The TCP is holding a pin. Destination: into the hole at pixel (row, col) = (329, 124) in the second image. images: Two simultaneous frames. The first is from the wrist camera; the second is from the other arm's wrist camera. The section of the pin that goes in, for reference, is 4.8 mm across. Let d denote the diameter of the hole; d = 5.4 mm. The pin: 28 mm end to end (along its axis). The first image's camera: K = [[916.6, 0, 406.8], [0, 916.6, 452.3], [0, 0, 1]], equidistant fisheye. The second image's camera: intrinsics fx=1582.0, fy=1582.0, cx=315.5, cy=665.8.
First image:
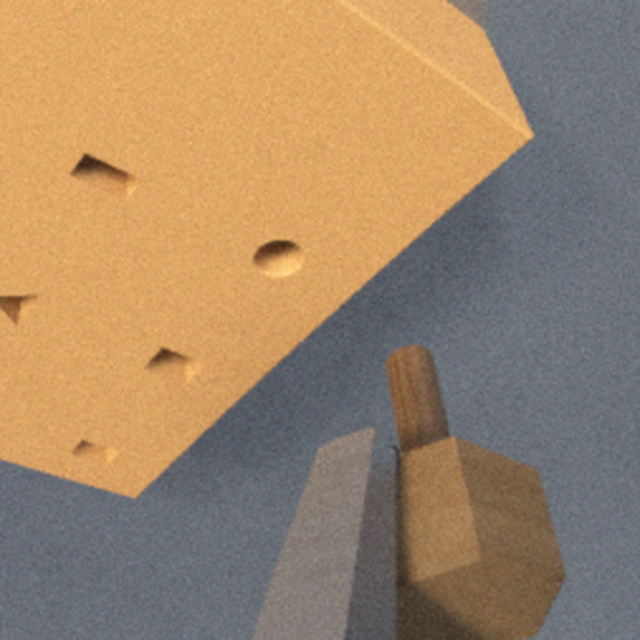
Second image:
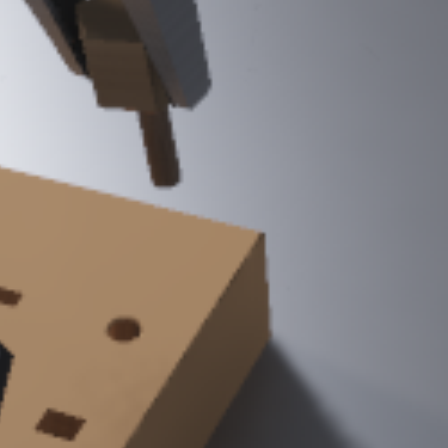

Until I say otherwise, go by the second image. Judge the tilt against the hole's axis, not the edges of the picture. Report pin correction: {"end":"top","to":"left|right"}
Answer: {"end":"top","to":"right"}

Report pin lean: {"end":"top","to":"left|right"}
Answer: {"end":"top","to":"left"}

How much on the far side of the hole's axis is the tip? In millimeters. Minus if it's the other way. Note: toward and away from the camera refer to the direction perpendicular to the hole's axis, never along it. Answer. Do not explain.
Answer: 7.7

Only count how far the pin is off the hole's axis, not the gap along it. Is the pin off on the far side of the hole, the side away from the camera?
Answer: Yes
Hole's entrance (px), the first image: (279, 259)
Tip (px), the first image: (410, 362)
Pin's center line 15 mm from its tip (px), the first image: (433, 485)
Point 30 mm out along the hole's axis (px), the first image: (306, 473)
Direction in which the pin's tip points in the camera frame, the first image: [-0.13, -0.78, 0.62]
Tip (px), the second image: (166, 179)
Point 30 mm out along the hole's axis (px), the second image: (98, 179)
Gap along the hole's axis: 22.5 mm
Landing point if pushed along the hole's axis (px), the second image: (181, 289)
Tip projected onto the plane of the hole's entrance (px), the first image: (375, 211)

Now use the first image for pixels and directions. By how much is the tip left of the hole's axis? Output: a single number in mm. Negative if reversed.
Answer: -11.9

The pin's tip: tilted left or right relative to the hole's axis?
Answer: Right

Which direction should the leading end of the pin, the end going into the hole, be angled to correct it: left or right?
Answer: left
